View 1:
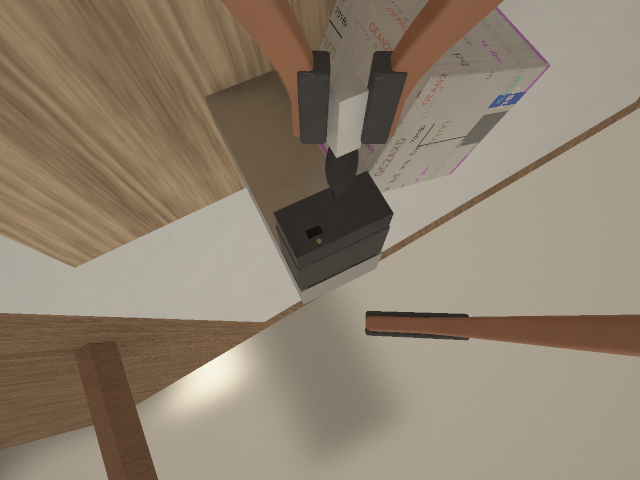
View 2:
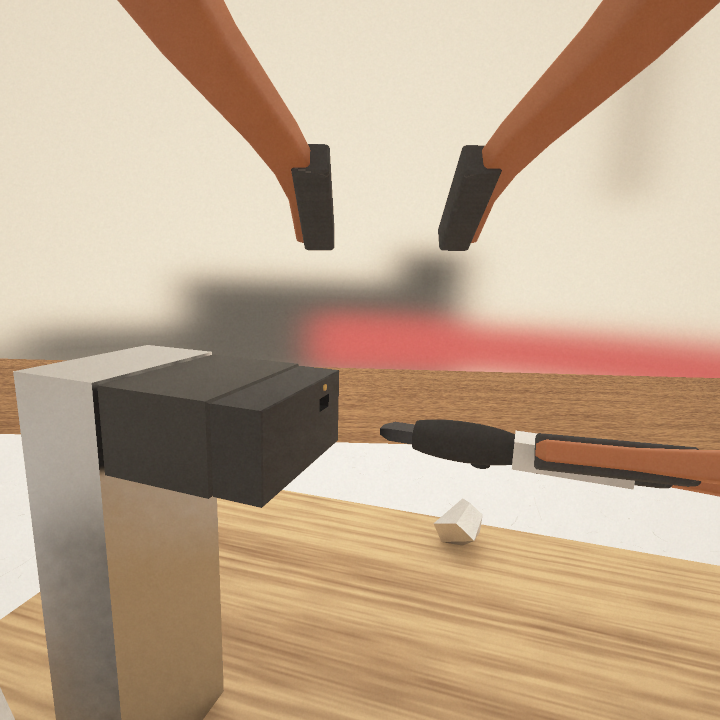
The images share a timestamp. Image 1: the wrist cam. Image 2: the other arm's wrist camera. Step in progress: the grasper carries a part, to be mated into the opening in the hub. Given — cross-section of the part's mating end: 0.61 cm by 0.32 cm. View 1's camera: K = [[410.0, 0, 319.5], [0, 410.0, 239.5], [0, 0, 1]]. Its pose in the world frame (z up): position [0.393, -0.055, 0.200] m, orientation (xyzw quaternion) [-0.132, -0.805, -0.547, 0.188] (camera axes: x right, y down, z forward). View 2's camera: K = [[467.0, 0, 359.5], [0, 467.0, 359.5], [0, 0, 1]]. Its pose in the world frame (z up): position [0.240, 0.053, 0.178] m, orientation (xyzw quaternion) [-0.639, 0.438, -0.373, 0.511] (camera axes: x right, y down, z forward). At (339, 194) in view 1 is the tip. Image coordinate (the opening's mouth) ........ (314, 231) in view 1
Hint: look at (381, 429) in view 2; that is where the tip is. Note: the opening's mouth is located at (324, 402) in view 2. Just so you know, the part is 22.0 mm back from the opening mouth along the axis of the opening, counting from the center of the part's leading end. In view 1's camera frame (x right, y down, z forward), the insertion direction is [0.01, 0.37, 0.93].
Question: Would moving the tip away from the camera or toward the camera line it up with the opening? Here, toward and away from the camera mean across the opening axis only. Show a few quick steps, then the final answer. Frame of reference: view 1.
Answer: View 1: tip at (339, 194), opening at (314, 231)
View 2: tip at (381, 429), opening at (324, 402)
Let g be the gap along the axis, d the offset away from view 1's camera, and s the offset to the right in view 1
s ≈ 10.1 mm
In view 1 it looks 13.9 mm out along the axis: 0.39 g + 0.92 d - 0.07 s = 13.9
In view 2 it looks 16.1 mm out along the axis: 0.92 g - 0.06 d - 0.38 s = 16.1
Solving: g = 22.1 mm, d = 6.5 mm
So: Toward

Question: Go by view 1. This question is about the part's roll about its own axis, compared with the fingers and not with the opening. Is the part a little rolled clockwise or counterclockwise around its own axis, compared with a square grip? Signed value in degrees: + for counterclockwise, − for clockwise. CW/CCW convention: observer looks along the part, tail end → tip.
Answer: 26
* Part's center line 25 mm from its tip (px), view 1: (342, 159)
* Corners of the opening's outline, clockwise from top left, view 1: (304, 231), (319, 224), (323, 232), (308, 239)
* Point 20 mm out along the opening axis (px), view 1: (313, 212)
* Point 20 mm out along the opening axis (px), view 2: (387, 411)
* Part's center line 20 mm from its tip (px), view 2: (458, 441)
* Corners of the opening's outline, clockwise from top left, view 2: (319, 399), (328, 393), (328, 406), (319, 412)
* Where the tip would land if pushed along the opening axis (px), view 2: (306, 418)
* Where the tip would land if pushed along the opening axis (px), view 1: (337, 218)
